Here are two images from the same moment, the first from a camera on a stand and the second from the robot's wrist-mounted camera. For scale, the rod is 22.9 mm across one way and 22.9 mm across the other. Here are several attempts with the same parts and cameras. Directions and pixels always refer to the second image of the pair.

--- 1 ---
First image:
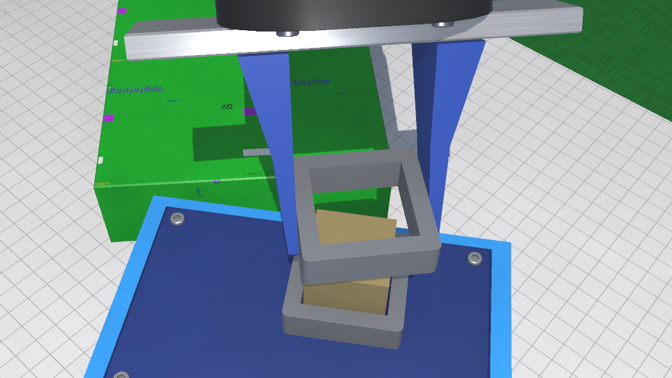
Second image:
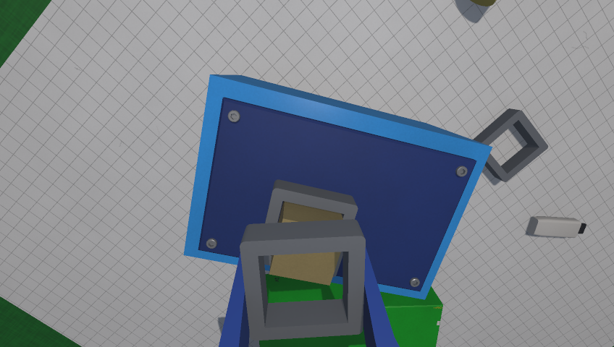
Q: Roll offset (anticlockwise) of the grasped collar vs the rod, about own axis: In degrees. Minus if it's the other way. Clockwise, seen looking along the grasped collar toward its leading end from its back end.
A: 15.9
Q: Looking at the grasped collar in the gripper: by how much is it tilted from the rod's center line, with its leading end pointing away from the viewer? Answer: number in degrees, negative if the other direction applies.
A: 0.0
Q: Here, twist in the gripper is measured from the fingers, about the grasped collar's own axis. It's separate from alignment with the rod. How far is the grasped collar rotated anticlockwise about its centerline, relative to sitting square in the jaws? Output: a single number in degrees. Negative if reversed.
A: 0.0
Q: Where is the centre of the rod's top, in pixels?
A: (307, 253)

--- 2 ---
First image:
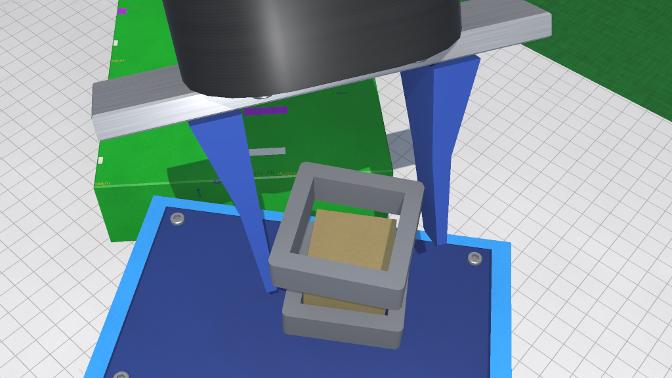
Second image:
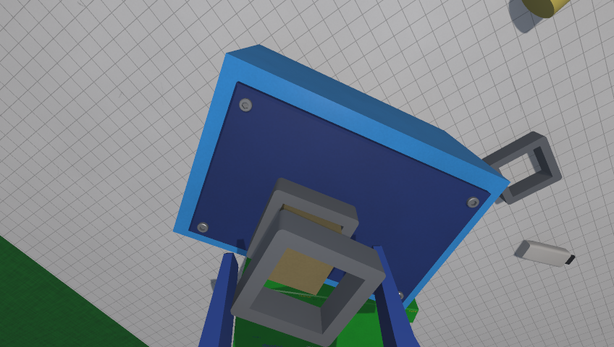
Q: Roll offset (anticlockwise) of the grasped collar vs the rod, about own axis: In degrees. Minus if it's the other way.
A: -4.8
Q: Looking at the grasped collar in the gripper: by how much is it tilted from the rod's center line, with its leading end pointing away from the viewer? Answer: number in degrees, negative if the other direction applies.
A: 1.8
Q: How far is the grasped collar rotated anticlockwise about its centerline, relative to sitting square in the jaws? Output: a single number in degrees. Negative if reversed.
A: -30.1
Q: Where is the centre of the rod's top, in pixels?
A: (299, 263)

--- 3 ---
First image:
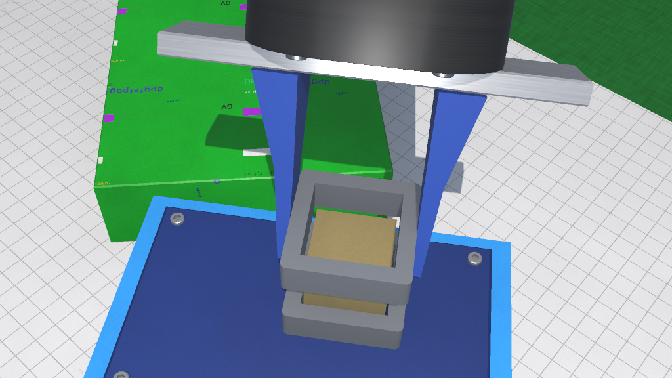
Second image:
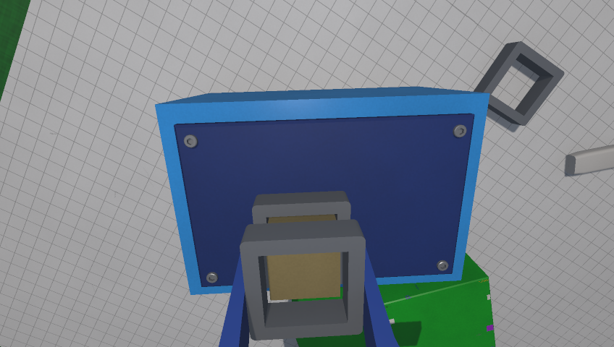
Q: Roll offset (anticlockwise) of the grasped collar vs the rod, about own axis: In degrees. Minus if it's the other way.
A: 0.0
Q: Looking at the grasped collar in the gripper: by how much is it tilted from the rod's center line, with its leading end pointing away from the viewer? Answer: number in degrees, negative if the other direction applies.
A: 0.0
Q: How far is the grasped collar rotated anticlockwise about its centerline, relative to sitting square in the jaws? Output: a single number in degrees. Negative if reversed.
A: 0.0
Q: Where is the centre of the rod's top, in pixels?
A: (304, 268)

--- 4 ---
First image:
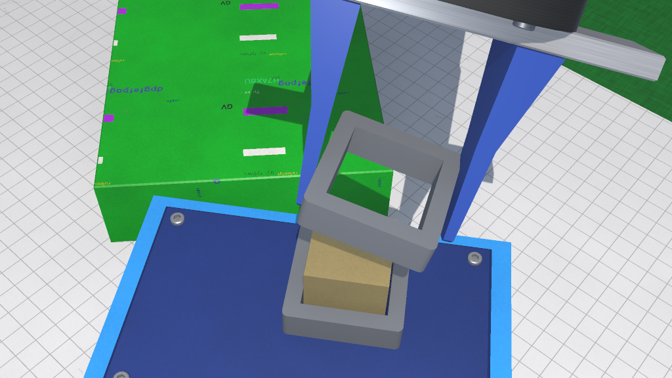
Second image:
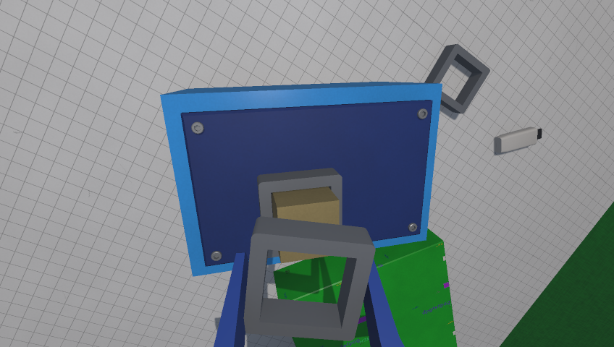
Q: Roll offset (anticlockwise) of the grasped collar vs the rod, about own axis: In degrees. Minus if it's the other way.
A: -9.8
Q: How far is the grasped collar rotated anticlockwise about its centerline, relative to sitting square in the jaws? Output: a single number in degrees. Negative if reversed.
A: -9.8
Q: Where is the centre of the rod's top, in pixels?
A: (309, 232)

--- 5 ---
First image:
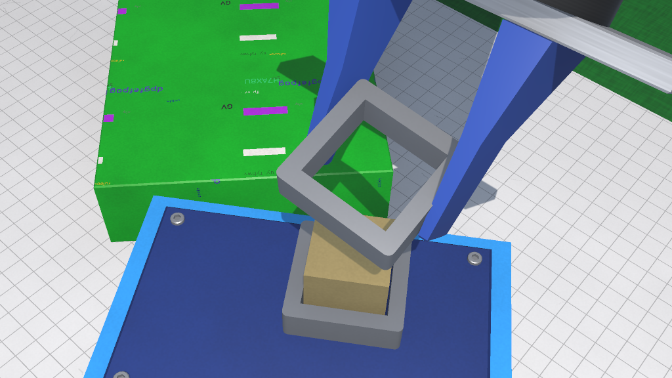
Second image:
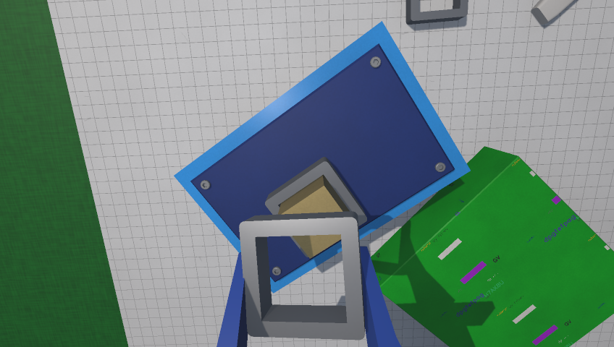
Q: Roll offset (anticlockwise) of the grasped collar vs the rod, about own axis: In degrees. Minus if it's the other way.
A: -29.9
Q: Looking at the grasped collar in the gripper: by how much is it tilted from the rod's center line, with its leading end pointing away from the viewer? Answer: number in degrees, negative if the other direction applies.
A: 12.3
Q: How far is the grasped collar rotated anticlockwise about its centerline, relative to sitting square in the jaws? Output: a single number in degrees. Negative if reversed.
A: 1.8
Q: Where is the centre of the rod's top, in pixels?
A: (316, 223)
